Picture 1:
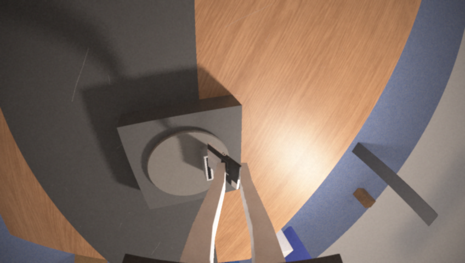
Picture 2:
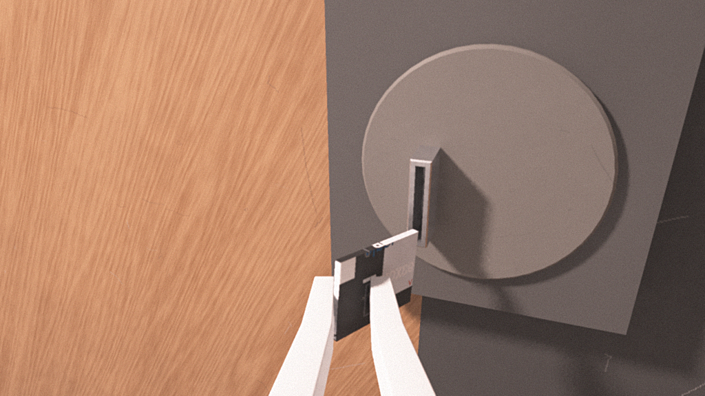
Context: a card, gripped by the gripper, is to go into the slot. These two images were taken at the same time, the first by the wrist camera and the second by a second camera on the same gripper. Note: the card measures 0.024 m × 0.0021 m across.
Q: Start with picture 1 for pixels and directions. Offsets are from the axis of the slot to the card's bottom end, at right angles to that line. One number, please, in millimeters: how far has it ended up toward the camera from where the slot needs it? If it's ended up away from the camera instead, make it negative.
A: +18.3 mm
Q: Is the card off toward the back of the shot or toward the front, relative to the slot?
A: Toward the front
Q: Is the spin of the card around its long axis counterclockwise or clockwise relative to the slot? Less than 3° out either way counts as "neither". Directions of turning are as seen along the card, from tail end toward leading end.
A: neither
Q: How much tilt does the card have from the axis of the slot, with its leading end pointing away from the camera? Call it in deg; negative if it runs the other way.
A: -11
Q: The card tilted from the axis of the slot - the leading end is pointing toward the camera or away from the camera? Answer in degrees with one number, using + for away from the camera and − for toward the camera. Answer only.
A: -11
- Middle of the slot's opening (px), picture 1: [208, 168]
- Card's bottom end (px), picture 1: [208, 154]
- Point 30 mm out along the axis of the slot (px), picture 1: [219, 195]
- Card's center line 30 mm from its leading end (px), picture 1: [236, 176]
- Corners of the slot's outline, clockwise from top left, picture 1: [205, 157], [209, 157], [211, 178], [208, 179]
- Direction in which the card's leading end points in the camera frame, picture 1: [-0.71, -0.46, 0.54]
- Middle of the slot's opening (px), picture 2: [418, 205]
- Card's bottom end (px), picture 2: [411, 266]
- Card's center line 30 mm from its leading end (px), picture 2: [341, 299]
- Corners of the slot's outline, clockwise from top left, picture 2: [415, 165], [425, 166], [421, 242], [411, 241]
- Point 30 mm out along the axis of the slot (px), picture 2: [391, 254]
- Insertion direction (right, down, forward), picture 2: [0.33, -0.39, 0.86]
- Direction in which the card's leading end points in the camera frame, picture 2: [0.71, -0.21, 0.68]
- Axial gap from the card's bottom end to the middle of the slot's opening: 4.0 mm
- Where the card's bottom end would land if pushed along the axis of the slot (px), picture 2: [414, 259]
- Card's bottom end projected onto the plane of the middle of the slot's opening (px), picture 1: [207, 151]
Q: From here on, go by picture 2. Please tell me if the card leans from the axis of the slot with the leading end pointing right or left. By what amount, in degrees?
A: Right, 26°
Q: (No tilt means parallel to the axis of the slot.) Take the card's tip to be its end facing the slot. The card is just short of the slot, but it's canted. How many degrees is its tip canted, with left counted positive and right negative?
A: -26°
